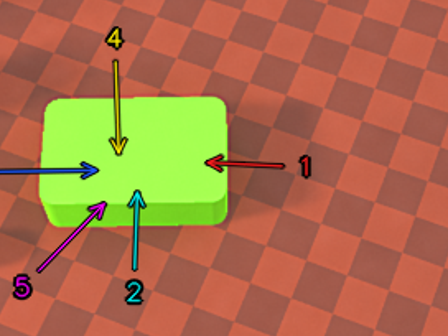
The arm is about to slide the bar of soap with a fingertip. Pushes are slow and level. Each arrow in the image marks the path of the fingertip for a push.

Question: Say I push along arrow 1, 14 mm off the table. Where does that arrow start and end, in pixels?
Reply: From (282, 166) to (207, 162)

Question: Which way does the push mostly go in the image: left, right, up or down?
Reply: left

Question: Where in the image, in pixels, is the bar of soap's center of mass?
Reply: (136, 161)

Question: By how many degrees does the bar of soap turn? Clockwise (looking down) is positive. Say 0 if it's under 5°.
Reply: 0
